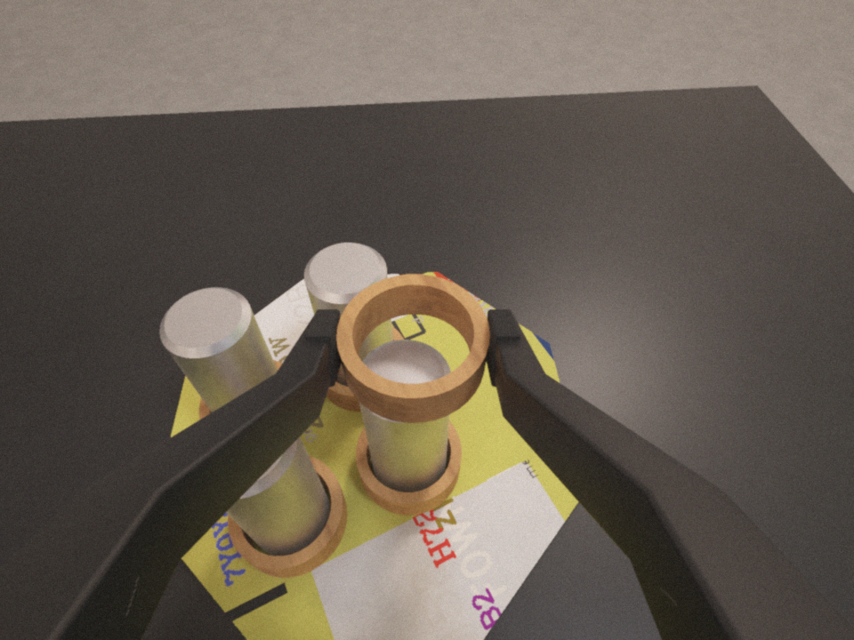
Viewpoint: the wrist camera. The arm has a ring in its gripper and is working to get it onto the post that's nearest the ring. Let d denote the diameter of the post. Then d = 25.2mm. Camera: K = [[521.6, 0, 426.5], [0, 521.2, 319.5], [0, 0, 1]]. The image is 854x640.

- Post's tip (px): [403, 374]
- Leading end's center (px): [414, 358]
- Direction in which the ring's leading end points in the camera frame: [0.00, 0.60, 0.80]
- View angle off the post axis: 31°
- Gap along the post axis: 6.7 mm
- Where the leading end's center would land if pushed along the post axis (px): [414, 373]
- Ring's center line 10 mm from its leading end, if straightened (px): [413, 335]
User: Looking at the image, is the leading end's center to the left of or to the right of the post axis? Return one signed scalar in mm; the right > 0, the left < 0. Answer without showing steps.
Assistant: +2.9
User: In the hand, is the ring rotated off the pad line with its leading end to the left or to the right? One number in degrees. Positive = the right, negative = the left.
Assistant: 0
